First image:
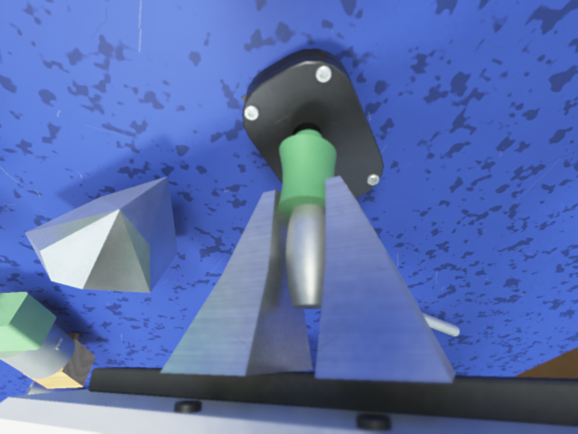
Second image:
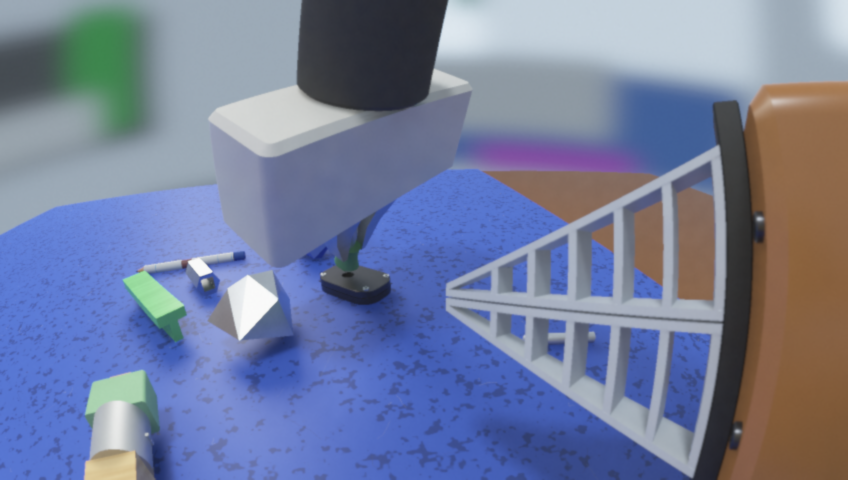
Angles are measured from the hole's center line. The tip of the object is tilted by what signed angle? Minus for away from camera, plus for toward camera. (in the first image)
+23°
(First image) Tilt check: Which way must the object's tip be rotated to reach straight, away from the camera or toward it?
The tip must be rotated 23° away from the camera.
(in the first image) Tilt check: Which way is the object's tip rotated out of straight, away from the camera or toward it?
The tip is rotated 23° toward the camera.
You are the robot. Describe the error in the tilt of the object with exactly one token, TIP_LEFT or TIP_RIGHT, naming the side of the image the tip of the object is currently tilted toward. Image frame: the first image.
TIP_RIGHT
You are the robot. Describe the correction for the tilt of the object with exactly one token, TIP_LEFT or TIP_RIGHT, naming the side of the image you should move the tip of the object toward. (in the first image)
TIP_LEFT
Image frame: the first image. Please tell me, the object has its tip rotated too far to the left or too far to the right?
Too far to the right.
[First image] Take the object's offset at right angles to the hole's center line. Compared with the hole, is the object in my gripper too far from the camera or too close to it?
It's too close to the camera.
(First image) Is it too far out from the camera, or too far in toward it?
Too far in toward the camera, 2 mm.
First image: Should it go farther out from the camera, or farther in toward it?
Farther out from the camera, 2 mm.
